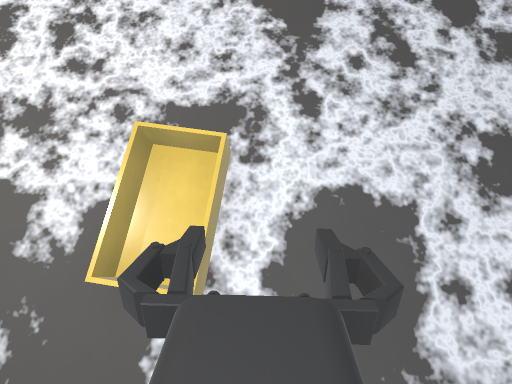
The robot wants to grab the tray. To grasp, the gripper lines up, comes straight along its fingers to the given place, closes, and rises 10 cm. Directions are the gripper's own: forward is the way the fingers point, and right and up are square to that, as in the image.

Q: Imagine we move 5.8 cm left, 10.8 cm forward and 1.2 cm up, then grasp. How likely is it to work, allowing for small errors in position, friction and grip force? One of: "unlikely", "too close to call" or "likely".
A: likely

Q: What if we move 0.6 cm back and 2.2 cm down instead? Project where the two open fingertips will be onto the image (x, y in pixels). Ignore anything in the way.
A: (205, 273) and (313, 276)

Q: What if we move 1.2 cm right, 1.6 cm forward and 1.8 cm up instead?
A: (227, 199) and (333, 201)

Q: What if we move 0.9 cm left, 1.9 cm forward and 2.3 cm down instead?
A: (199, 250) and (294, 252)
